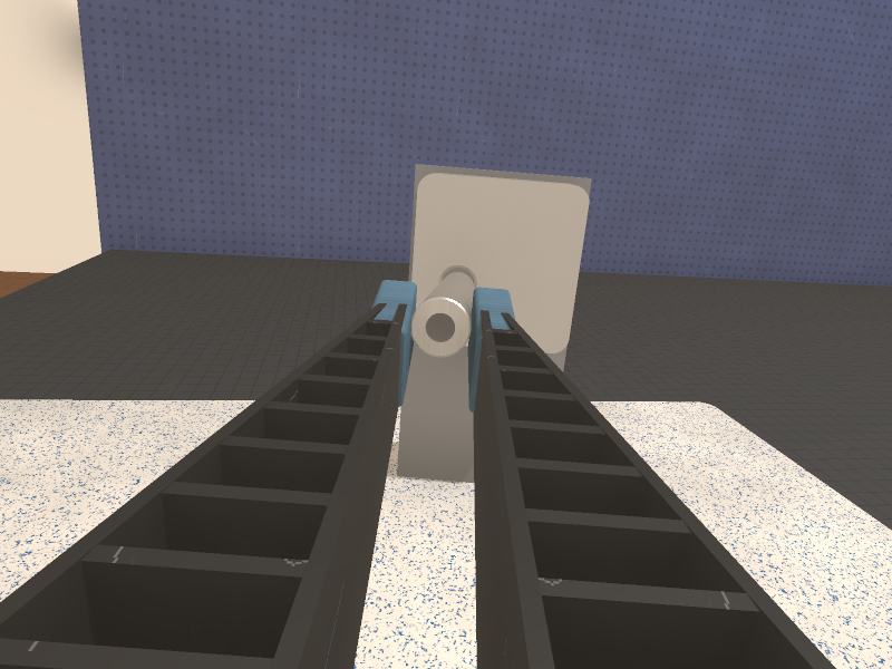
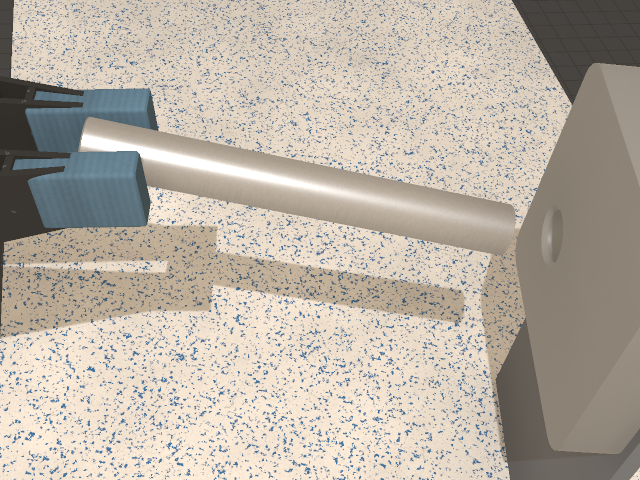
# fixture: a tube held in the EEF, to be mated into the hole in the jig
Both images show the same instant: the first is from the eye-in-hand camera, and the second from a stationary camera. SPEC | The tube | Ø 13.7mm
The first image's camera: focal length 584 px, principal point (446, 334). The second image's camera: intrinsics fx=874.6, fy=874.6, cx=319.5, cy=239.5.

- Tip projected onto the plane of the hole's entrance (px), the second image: (552, 233)
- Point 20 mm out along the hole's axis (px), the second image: (477, 229)
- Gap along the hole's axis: 13 mm
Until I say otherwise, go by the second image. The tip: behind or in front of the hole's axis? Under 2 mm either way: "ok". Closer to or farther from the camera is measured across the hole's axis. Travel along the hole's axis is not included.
ok
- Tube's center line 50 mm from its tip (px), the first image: (452, 301)
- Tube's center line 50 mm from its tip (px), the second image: (320, 192)
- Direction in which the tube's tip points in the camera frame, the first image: [0.05, -0.16, 0.99]
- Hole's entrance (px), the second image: (551, 235)
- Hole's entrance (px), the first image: (457, 284)
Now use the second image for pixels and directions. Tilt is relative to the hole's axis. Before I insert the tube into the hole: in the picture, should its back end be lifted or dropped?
Dropped
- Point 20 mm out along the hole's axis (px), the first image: (456, 294)
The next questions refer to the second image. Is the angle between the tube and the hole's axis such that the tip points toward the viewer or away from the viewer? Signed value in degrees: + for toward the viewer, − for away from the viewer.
-5
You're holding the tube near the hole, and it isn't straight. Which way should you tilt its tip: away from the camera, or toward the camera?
toward
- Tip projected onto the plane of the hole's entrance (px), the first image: (458, 282)
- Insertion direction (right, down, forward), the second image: [0.99, 0.08, 0.08]
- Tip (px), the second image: (504, 229)
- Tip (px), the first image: (457, 288)
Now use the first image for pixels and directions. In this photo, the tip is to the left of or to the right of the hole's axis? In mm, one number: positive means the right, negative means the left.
0
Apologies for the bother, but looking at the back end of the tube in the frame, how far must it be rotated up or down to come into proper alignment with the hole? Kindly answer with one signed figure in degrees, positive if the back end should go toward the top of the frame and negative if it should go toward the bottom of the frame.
-8°
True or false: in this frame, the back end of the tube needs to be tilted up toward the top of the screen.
False
